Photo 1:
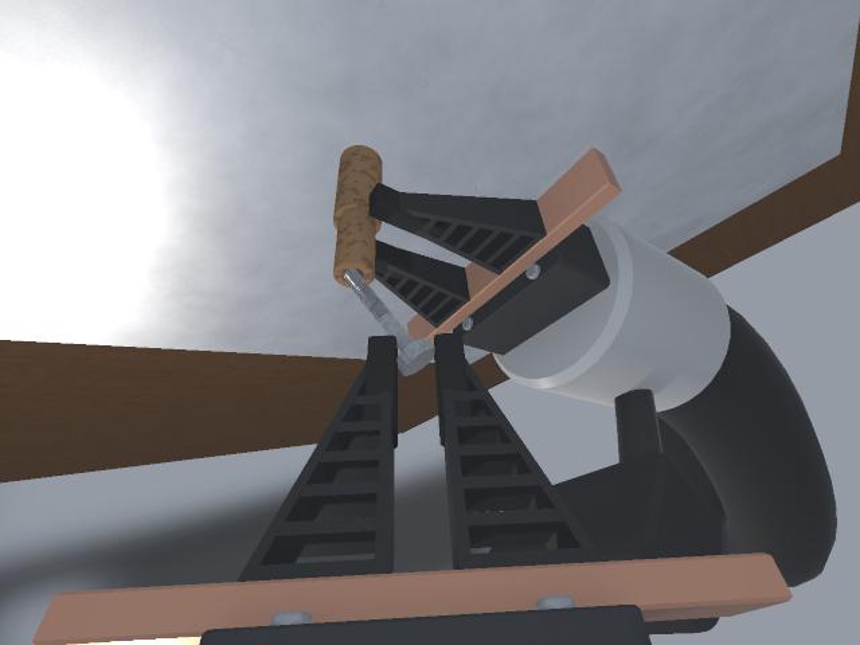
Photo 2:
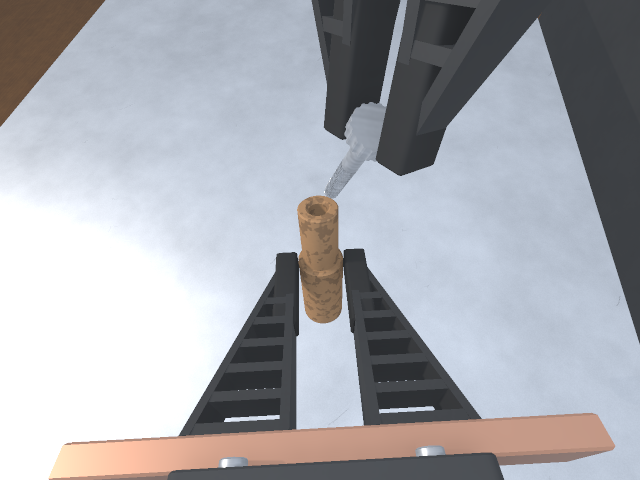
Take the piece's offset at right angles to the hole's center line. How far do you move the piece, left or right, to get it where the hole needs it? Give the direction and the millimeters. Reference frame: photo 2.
3.7 mm left
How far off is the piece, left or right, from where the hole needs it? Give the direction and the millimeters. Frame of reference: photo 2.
3.7 mm right
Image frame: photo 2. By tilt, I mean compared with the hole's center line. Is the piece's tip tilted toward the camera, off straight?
No.
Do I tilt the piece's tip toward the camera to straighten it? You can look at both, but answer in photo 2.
Yes.
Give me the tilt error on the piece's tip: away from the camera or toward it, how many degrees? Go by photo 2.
Away from the camera, 32°
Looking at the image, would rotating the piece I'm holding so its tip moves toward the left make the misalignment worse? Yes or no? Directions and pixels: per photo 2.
Yes
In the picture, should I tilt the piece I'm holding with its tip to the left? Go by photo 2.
No
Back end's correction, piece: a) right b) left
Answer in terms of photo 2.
b
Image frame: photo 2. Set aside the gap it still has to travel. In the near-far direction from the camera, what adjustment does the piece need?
Move it nearer the camera.
